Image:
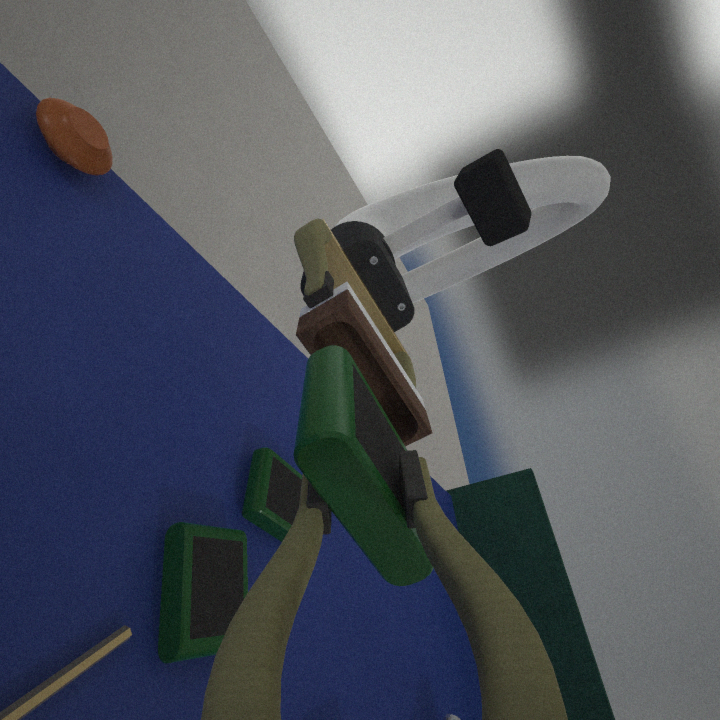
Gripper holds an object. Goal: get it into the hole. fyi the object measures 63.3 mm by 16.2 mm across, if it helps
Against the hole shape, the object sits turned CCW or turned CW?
CW
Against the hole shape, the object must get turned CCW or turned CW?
CCW
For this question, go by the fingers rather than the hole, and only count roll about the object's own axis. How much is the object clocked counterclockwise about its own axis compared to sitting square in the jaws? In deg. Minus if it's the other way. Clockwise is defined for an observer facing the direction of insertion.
24
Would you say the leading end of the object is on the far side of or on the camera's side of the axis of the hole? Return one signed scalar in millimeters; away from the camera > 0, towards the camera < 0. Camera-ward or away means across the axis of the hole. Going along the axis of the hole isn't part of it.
-2
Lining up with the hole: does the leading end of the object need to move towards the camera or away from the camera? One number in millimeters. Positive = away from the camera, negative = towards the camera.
2
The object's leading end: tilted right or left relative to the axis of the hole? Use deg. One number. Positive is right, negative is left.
0
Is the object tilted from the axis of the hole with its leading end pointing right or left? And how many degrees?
0°
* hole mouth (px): (368, 387)
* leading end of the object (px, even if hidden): (362, 415)
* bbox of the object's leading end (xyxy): [312, 348, 407, 472]
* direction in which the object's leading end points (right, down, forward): [-0.03, -0.47, 0.88]
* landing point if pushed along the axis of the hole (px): (360, 385)
